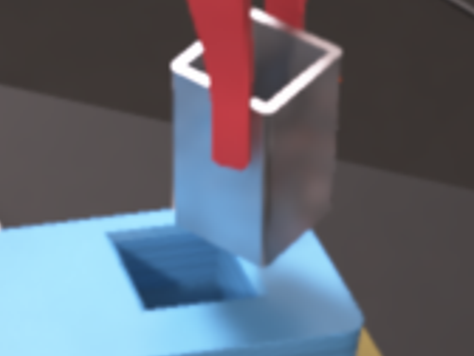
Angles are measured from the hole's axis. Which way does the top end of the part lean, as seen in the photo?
Left

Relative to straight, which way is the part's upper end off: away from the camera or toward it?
Its upper end is off toward the camera.

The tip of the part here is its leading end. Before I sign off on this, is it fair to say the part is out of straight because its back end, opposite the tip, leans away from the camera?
No

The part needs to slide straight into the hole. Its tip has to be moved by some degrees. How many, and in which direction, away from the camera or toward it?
7.1 degrees, toward the camera.

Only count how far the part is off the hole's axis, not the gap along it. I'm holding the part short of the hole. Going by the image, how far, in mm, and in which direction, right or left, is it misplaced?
15.6 mm, right

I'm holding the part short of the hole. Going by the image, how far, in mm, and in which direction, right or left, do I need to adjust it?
15.6 mm, left

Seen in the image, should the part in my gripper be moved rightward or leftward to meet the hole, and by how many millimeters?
Leftward, 15.6 mm

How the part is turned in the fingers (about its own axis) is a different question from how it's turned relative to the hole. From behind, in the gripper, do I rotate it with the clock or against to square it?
against

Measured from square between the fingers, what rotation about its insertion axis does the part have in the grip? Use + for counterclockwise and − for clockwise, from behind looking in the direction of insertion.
-17.8°

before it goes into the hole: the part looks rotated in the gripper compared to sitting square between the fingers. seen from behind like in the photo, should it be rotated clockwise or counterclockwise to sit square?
counterclockwise

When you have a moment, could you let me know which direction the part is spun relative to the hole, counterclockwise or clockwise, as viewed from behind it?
Counterclockwise
